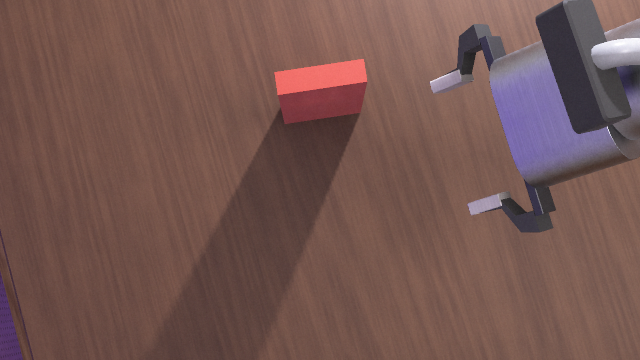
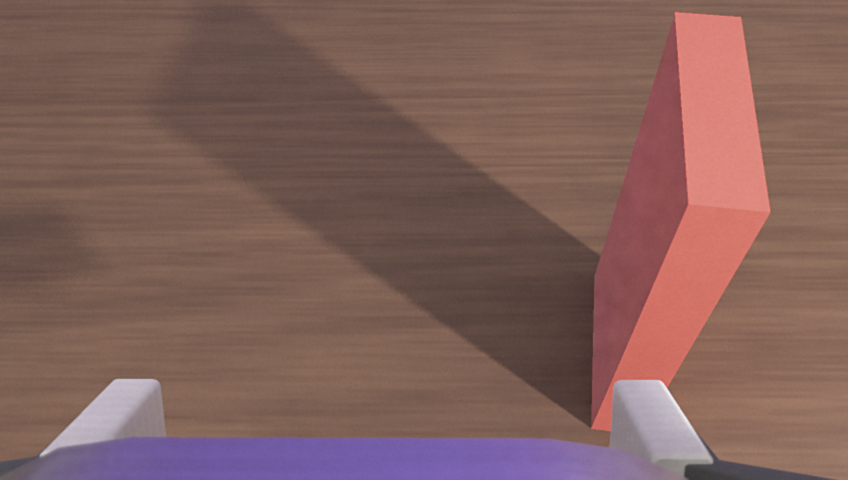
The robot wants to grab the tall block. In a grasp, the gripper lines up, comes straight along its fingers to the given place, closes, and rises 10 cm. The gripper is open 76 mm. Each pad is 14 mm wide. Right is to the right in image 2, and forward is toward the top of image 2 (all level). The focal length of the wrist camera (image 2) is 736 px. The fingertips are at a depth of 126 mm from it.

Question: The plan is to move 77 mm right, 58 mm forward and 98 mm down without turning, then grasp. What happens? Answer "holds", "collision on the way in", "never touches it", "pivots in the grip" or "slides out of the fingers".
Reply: holds

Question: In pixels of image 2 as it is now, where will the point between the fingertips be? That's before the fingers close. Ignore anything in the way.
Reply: (648, 362)
